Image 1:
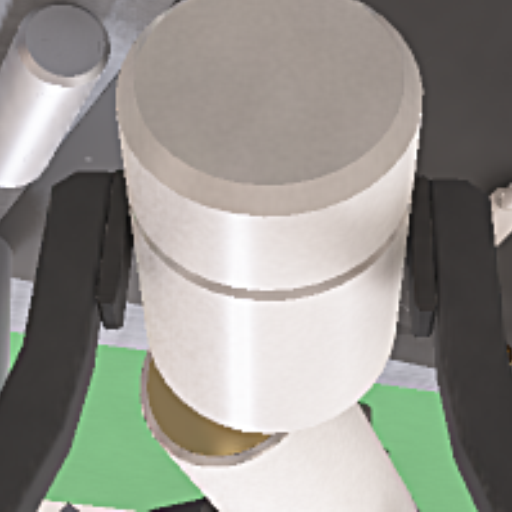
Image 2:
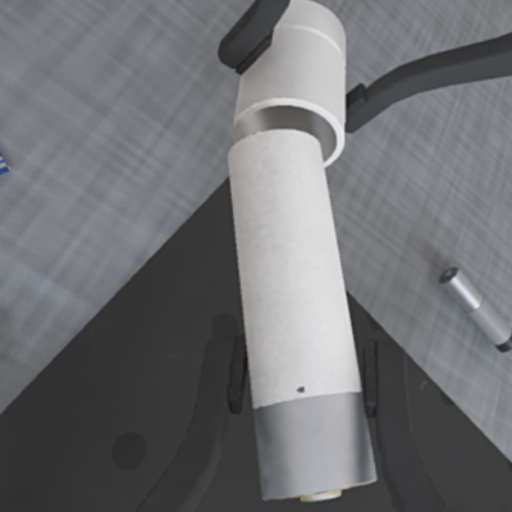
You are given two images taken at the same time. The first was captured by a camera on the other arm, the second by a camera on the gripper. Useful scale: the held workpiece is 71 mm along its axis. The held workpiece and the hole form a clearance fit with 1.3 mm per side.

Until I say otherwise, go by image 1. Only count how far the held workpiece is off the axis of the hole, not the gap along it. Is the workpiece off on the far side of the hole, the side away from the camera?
No
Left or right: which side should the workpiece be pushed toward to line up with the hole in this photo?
right
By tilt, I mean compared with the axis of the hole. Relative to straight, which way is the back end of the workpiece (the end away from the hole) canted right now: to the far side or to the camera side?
Far side
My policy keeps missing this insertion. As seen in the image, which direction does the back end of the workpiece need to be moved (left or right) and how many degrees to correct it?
Left, 16 degrees
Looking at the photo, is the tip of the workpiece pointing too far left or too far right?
It's pointing too far left.
